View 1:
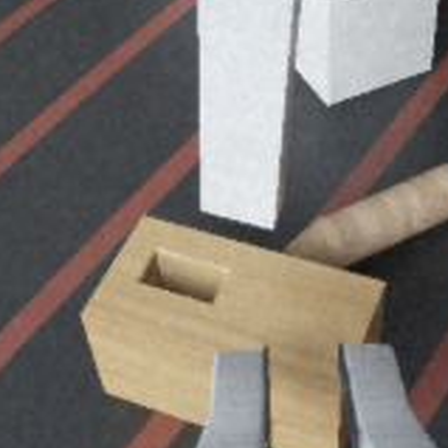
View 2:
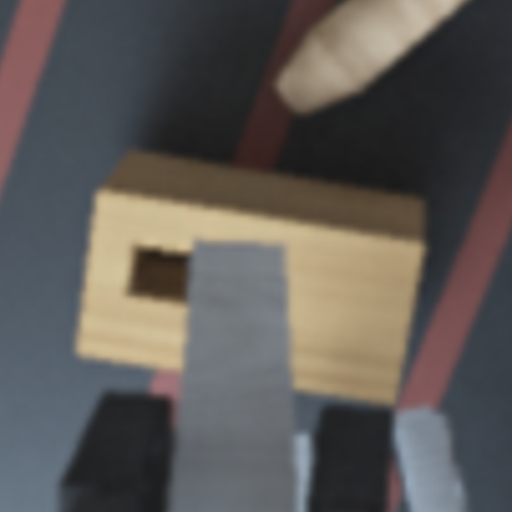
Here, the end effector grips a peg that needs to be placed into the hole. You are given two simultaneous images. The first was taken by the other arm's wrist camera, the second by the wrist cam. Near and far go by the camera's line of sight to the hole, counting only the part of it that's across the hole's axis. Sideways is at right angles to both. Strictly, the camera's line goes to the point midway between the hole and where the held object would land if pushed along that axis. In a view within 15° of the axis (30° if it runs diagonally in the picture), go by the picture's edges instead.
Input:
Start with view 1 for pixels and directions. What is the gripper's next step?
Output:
Swing the peg's tail end 4 deg left and 7 deg to the far side, pivoting on its leading end. Twist it 5 deg clockwise, as seen from its tail end. Move the peg 11 mm left and 3 mm to the near side. Then slide it straight in.
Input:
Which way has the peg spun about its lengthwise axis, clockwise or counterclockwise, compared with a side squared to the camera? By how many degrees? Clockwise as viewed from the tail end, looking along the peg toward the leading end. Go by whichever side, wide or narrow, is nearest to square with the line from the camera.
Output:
Clockwise, 16 deg
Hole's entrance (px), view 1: (183, 275)
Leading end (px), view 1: (242, 206)
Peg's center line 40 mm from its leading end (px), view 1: (250, 21)
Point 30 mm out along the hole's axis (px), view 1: (163, 144)
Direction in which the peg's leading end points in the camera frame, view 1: [-0.07, 0.60, 0.79]
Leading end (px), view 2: (238, 260)
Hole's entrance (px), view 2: (180, 276)
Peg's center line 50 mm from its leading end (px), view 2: (234, 452)
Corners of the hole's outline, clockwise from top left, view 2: (134, 243), (233, 259), (225, 309), (127, 293)
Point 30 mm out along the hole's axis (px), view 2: (144, 353)
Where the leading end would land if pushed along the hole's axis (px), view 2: (248, 234)
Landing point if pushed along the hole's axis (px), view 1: (246, 256)
